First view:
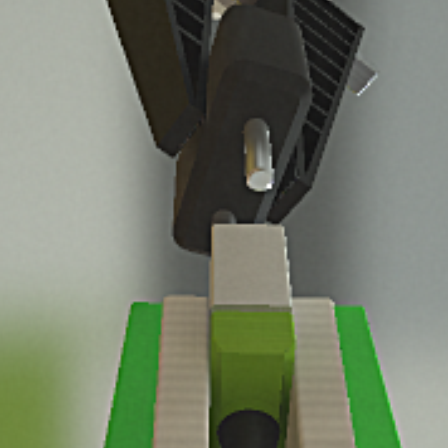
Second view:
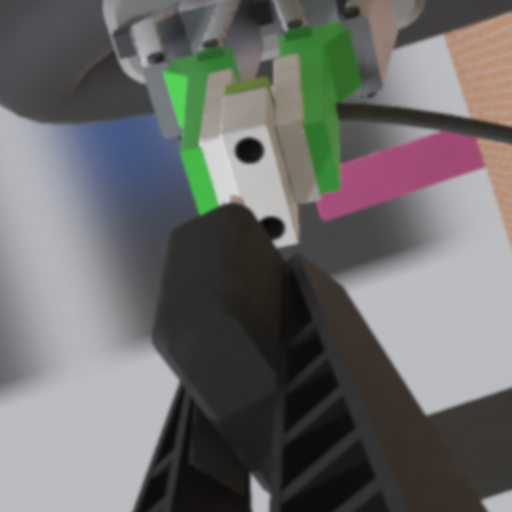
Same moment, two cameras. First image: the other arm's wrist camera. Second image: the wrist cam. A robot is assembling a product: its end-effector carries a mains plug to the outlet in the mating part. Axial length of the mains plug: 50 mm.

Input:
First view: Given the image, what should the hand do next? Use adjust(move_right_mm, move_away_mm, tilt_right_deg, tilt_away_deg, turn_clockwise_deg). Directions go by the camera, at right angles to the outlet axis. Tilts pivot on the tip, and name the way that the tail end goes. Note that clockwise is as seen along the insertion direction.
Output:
adjust(-0.1, 0.3, 0, 0, 16)
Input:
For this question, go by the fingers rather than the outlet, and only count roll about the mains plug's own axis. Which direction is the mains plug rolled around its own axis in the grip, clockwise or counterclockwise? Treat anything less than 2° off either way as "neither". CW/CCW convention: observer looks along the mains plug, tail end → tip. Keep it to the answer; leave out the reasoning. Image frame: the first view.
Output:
clockwise
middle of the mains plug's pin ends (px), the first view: (241, 229)
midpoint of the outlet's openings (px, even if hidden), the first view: (243, 307)
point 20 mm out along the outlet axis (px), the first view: (241, 235)
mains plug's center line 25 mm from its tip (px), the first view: (238, 157)
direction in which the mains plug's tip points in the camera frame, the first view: [0.01, 0.67, -0.74]
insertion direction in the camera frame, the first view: [0.00, 0.67, -0.74]
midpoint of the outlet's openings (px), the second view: (260, 190)
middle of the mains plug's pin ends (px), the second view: (258, 241)
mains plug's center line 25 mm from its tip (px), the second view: (258, 316)
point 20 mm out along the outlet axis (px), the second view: (259, 239)
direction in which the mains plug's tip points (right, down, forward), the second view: [0.00, -0.49, 0.87]
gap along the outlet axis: 21.5 mm
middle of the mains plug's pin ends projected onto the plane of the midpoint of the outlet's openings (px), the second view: (259, 189)
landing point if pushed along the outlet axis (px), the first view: (244, 305)
